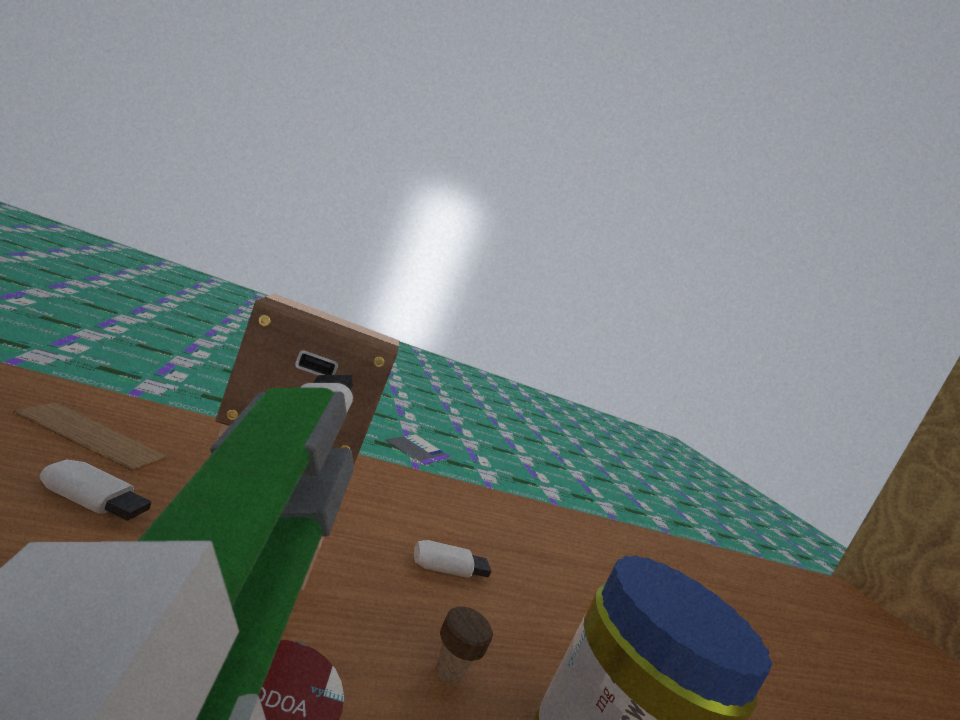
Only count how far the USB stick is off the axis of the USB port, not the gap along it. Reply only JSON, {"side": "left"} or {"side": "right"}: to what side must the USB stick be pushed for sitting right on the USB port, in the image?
{"side": "left"}
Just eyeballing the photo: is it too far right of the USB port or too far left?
It's too far right.
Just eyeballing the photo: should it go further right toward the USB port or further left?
It should go further left.
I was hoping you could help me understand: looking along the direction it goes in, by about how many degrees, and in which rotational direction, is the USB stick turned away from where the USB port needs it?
24° counterclockwise
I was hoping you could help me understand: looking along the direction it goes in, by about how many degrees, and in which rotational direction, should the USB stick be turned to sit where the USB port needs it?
24° clockwise
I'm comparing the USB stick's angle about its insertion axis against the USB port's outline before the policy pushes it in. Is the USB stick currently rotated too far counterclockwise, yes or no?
Yes.
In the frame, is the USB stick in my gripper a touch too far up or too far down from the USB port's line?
down
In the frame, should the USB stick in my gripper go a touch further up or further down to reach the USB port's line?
up
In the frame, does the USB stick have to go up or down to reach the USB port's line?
It has to go up in the frame.
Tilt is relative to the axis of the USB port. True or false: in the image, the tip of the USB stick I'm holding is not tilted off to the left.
True
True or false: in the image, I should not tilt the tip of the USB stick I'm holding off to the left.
False
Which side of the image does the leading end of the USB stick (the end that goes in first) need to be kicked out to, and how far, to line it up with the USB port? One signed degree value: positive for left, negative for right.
9°
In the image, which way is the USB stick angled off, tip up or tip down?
Tip up
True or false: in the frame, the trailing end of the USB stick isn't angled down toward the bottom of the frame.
False
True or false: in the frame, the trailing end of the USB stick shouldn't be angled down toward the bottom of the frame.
True
